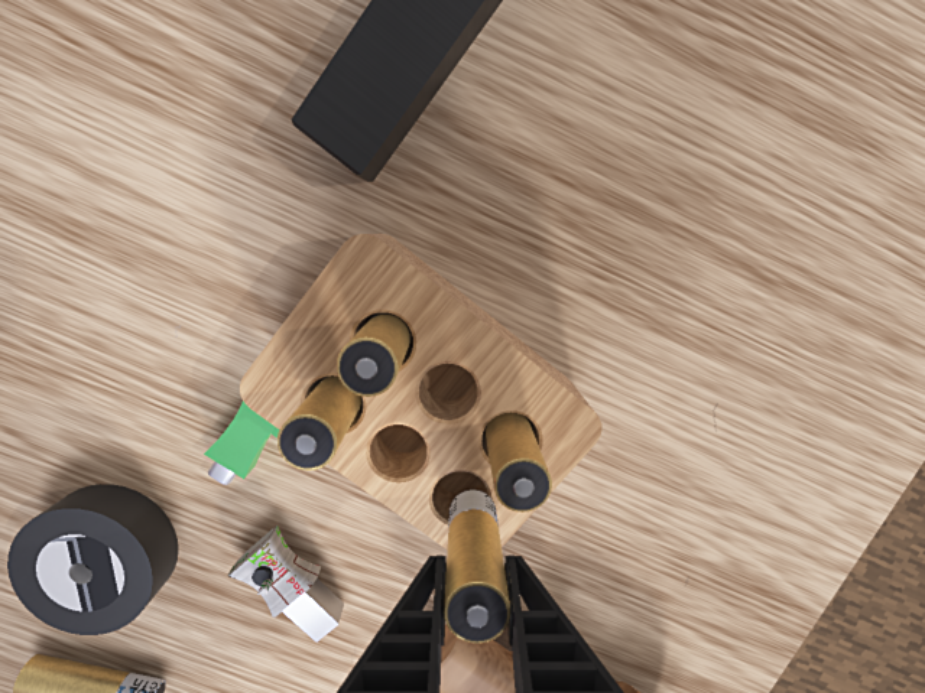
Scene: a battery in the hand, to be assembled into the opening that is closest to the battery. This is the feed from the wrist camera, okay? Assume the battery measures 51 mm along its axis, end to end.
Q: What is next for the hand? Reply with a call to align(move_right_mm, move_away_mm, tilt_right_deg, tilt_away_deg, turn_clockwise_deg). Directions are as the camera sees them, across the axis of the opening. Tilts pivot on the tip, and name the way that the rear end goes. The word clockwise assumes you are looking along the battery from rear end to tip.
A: align(-3.6, -4.3, 1, 4, 0)
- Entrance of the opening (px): (460, 498)
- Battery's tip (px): (472, 512)
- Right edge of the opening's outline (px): (488, 497)
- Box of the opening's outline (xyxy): [432, 472, 488, 524]
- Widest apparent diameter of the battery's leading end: 47 px
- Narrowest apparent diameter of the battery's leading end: 44 px
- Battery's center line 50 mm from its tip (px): (477, 613)
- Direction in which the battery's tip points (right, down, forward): [0.00, -0.13, 0.99]
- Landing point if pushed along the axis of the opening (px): (472, 511)
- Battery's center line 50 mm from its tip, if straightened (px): (481, 628)
